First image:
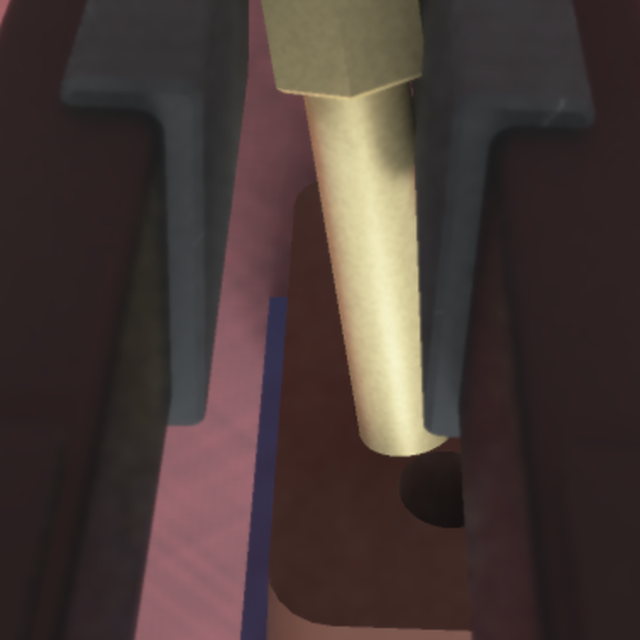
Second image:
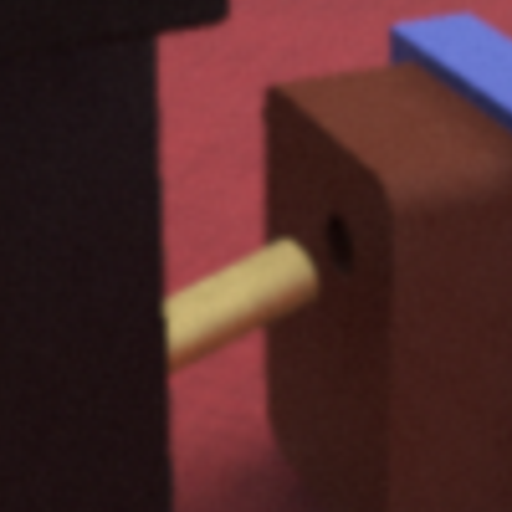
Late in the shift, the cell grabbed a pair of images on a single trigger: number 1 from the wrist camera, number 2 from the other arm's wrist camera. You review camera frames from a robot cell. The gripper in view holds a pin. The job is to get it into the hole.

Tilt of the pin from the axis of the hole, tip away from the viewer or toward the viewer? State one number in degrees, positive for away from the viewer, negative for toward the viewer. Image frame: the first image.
-10

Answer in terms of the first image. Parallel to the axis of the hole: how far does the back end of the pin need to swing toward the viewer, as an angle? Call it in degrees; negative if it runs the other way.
+10

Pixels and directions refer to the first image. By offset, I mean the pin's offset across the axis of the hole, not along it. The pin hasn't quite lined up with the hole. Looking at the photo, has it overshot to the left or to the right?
It has overshot to the left.

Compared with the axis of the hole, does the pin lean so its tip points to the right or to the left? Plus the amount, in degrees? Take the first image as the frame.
12° right

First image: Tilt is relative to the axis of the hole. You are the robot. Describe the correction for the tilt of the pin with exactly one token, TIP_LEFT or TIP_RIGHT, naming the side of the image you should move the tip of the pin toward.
TIP_LEFT

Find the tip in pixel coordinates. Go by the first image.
(407, 425)

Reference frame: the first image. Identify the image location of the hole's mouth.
(447, 488)

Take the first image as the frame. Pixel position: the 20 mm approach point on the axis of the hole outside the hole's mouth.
(467, 311)

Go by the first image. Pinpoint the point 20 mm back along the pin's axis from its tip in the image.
(375, 209)

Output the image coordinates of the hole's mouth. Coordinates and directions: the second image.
(339, 244)

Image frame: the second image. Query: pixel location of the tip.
(297, 269)

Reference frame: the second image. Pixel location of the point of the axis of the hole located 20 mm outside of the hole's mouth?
(187, 275)

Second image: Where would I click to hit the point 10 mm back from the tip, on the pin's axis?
(228, 305)

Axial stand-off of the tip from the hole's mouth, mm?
7 mm

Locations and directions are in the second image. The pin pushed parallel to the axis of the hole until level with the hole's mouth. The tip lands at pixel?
(353, 258)

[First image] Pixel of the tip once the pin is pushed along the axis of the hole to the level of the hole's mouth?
(402, 486)

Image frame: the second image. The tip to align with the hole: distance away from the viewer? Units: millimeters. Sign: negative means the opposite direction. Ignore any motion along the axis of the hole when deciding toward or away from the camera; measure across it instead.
+3

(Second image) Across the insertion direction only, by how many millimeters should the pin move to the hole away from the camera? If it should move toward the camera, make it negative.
+3 mm
